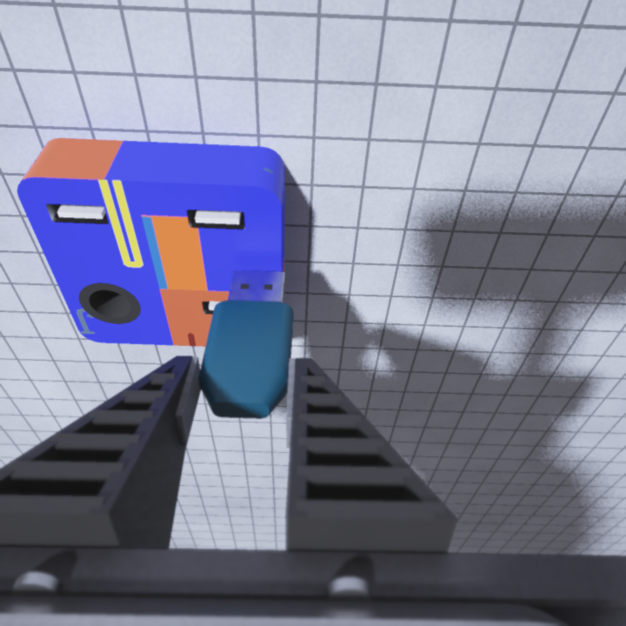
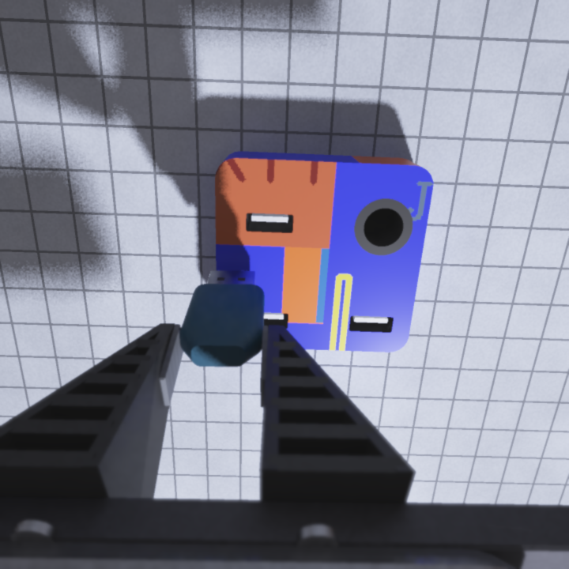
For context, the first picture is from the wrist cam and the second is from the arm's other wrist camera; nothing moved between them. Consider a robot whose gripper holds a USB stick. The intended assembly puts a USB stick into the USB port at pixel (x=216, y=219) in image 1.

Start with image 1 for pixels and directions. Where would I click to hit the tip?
(259, 277)
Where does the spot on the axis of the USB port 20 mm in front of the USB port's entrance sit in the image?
(202, 283)
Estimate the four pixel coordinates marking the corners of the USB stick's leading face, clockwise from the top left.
(233, 269), (284, 271), (285, 285), (234, 284)
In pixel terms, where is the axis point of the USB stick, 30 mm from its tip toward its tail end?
(245, 377)
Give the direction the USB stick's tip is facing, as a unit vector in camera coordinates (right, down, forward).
[0.03, -0.71, 0.71]
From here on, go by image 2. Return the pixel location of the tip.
(233, 278)
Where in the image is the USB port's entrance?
(266, 320)
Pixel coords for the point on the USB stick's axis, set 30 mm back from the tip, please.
(222, 335)
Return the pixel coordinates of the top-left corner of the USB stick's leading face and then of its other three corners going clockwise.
(210, 270), (255, 270), (255, 285), (211, 285)
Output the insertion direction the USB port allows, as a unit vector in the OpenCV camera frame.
[0.00, -0.38, 0.92]
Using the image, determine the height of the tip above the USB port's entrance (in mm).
3.3 mm
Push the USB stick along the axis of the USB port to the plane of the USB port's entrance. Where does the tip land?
(234, 273)
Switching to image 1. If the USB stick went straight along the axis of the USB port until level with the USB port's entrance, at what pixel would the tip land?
(260, 268)
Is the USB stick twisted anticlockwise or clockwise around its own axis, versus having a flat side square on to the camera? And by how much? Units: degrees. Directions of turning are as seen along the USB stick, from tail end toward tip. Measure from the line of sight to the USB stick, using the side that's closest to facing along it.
Anticlockwise, 9°
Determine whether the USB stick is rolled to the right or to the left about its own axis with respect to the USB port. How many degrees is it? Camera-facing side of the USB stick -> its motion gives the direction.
Left, 1°
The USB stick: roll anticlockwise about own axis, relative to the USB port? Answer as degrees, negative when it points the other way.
1
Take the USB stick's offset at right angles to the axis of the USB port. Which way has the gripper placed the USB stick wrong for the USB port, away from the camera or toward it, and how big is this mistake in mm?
Away from the camera, 12.1 mm.
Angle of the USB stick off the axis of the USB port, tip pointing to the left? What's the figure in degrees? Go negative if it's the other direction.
-1
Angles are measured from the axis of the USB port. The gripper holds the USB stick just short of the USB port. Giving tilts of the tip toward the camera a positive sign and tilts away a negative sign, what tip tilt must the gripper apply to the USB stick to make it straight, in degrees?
+3°
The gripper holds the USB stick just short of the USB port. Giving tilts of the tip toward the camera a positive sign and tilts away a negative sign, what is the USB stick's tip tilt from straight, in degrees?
-3°
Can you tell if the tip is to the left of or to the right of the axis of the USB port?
Right
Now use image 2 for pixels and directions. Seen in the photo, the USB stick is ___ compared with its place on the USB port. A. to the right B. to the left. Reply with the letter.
B
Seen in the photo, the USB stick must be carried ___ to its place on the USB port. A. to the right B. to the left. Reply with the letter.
A
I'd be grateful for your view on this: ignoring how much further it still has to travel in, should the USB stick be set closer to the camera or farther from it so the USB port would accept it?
farther
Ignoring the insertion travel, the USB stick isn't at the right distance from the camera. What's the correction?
Move it farther from the camera.
